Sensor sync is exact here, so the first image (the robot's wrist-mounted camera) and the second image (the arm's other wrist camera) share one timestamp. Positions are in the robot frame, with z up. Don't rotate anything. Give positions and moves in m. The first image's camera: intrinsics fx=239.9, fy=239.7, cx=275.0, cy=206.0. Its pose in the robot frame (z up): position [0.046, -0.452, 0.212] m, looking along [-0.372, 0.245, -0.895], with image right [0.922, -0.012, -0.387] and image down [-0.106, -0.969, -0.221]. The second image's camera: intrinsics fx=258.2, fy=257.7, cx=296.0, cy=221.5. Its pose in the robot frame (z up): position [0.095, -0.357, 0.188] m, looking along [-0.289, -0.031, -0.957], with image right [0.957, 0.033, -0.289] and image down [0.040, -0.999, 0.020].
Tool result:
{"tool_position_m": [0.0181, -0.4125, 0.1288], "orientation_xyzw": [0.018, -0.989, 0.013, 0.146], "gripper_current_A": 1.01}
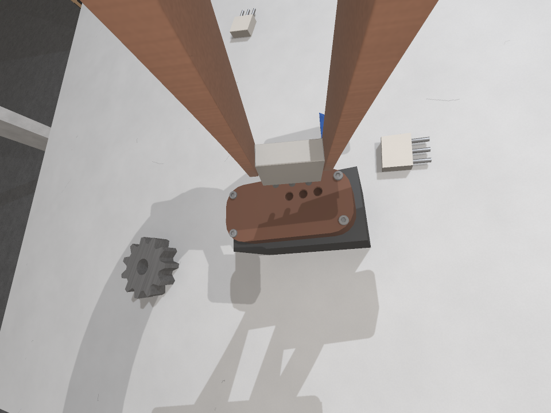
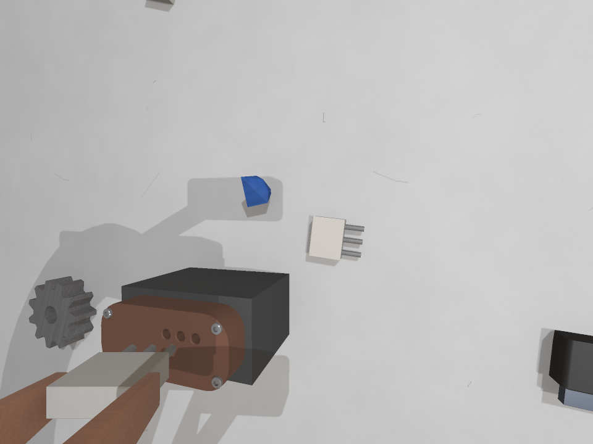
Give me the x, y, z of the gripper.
[0.0181, -0.4125, 0.1288]
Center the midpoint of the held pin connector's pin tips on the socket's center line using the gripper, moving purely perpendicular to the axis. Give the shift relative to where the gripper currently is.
[0.0012, -0.0014, 0.0000]
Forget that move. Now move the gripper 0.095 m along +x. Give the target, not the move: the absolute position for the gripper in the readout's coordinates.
[0.1131, -0.4125, 0.1288]
